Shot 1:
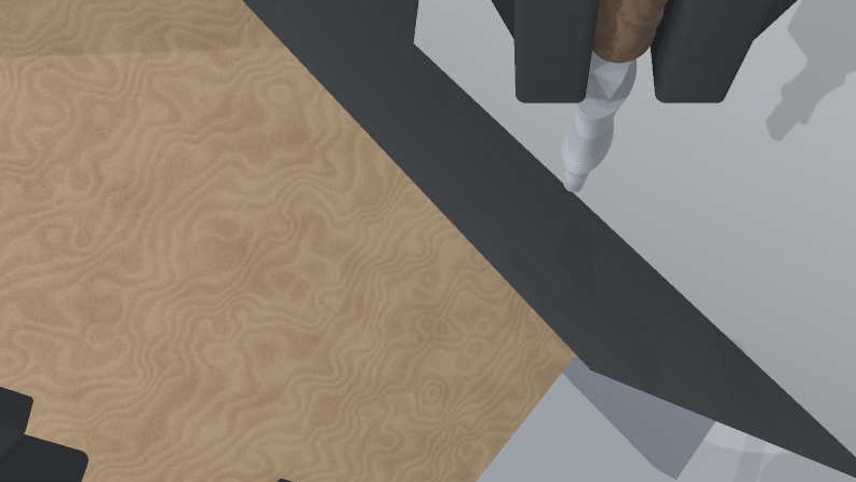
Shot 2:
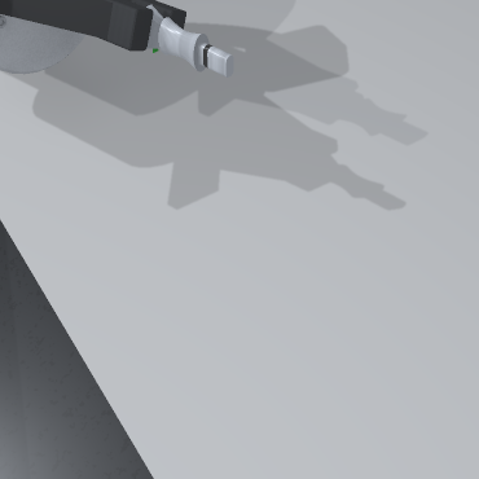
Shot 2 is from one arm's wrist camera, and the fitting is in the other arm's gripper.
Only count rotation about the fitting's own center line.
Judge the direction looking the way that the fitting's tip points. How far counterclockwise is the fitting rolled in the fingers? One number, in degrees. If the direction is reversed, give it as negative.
-22
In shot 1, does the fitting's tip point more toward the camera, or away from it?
Away
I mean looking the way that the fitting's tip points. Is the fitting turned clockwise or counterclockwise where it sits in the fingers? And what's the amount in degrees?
22° clockwise
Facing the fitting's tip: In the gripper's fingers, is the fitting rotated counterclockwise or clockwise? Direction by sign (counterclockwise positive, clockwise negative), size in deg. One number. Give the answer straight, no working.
22
